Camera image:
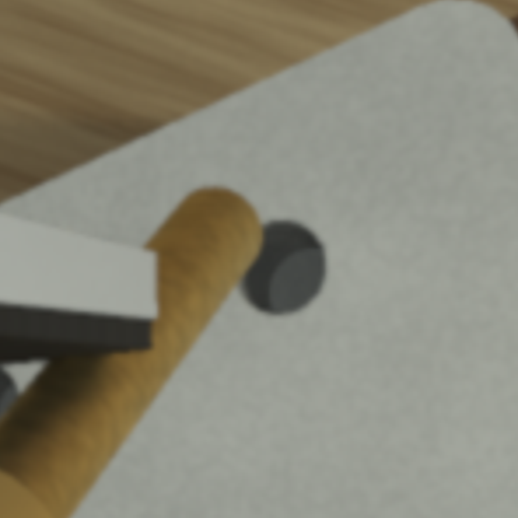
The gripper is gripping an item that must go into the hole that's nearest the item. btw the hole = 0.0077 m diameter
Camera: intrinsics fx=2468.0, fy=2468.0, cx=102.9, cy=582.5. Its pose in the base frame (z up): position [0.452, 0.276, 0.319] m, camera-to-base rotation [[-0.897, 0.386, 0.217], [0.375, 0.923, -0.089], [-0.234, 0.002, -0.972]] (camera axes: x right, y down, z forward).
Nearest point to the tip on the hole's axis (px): (227, 229)
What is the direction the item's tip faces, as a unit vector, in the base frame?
[-0.25, -0.38, -0.89]
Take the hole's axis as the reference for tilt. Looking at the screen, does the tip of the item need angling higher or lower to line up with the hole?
Lower
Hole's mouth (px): (278, 266)
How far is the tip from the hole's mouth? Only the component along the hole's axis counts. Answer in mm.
Unclear when looking along the axis: about 14 to 36 mm. A look from the side would help.
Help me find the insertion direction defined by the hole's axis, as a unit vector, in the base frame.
[0.00, 0.00, -1.00]
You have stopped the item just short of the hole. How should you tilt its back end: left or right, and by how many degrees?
Right, 5°
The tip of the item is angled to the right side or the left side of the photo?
It is angled to the right side.
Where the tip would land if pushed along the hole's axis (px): (269, 268)
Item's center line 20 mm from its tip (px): (140, 330)
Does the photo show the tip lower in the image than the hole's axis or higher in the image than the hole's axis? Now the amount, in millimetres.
0.1 mm lower
